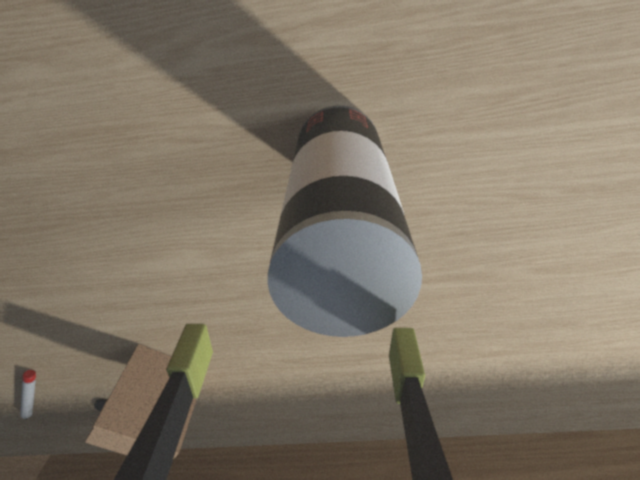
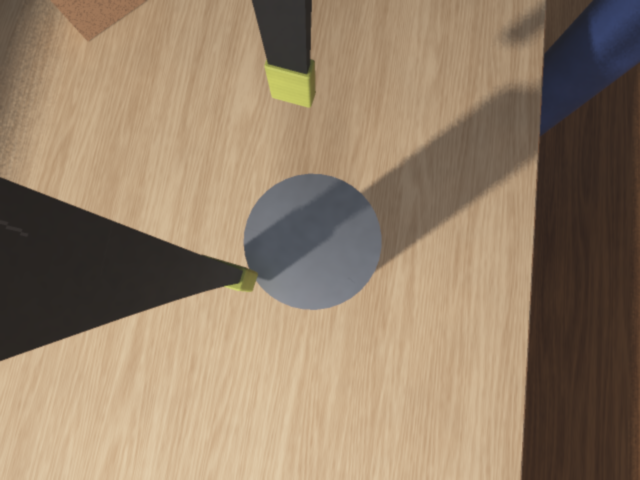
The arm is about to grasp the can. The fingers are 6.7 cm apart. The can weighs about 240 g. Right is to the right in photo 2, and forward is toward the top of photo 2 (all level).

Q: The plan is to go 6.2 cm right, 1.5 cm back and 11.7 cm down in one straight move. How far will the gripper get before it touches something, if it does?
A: About 0.6 cm
